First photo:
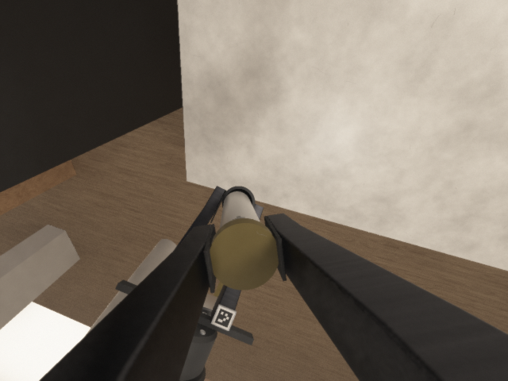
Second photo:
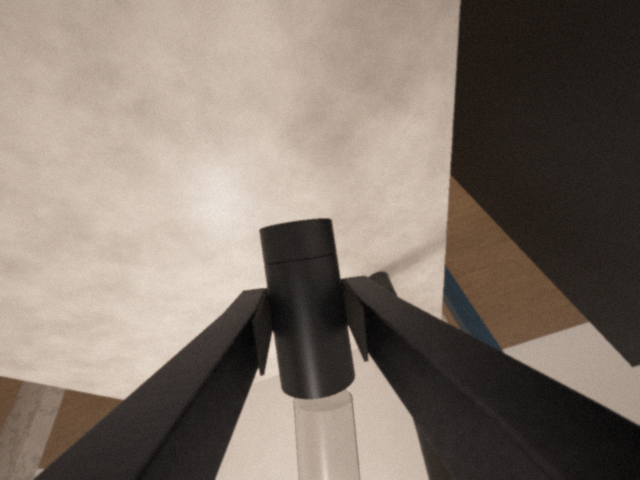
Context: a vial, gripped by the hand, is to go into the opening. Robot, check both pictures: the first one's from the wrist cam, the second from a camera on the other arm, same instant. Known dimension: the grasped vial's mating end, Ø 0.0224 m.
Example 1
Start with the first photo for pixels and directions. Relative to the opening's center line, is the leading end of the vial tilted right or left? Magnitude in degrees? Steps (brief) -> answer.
Leading end at (237, 204)
50 mm back along its center line: (239, 220)
If it were straight, that would be at (238, 208)
The difference has a component of 0.5 px right
At about 1.64 px/mm, that's 0.5 / 1.64 = 0.3 mm
Its rear end leans asin(0.3 / 50) = 0° that way
Final answer: 0°
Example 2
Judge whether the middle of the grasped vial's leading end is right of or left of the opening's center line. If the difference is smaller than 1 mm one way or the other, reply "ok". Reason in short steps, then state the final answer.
Leading end at (237, 204), opening at (238, 202)
Gap along the axis ≈ 5.7 mm
Pushed straight in, it lands at (236, 204)
Its miss has a component of 1.8 px left
Scale that way ≈ 1.16 px/mm
Offset = 1.8 / 1.16 = 1.6 mm
Final answer: left
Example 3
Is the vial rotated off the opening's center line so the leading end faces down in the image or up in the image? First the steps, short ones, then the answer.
Leading end at (237, 204)
50 mm back along its center line: (239, 220)
If it were straight, that would be at (238, 208)
The difference has a component of 12.1 px down in the image
At about 1.64 px/mm, that's 12.1 / 1.64 = 7.4 mm
Its rear end leans asin(7.4 / 50) = 9° that way, so its leading end points up in the image
Final answer: up
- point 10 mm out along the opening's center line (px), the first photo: (239, 203)
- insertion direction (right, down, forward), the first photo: [-0.06, 0.02, 1.00]
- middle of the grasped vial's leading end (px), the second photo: (322, 395)
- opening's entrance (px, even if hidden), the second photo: (317, 378)
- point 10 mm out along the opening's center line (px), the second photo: (321, 404)
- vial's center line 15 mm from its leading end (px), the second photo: (326, 439)
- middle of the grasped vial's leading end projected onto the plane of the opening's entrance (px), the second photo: (320, 380)
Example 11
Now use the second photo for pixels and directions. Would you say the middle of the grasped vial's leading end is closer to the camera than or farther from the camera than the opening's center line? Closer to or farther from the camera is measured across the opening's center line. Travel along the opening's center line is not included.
closer
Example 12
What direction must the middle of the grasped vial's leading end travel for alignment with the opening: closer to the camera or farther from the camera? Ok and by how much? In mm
1.9 mm farther
